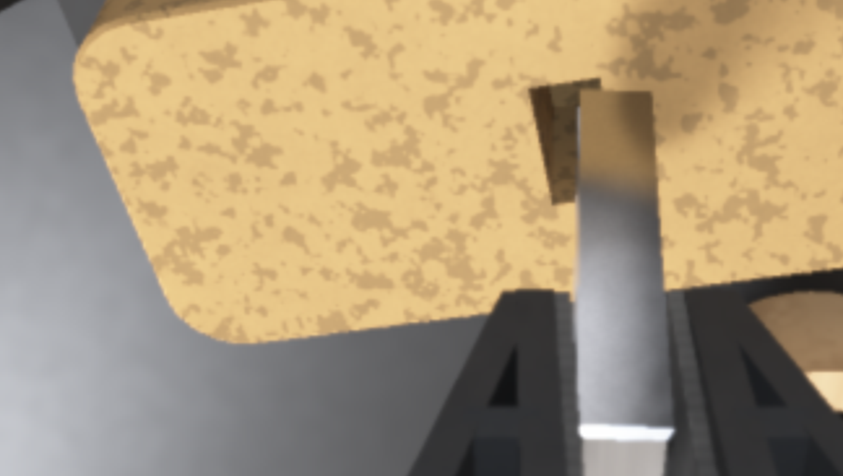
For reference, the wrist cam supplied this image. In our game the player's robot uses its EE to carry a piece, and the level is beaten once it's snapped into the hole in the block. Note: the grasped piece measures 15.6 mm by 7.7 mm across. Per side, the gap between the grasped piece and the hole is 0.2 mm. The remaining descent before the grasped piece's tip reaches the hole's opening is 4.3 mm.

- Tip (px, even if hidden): [612, 149]
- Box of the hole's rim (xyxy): [527, 76, 620, 205]
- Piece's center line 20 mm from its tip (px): [614, 257]
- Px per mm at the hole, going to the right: 8.8
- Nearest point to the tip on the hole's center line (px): [575, 163]
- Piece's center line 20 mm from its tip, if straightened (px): [616, 257]
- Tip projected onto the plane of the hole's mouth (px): [611, 129]
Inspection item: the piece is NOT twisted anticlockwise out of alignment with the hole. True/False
True
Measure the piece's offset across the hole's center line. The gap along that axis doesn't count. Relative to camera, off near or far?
Near
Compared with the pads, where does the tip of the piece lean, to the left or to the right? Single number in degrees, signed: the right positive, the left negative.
3
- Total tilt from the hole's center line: 1 degree
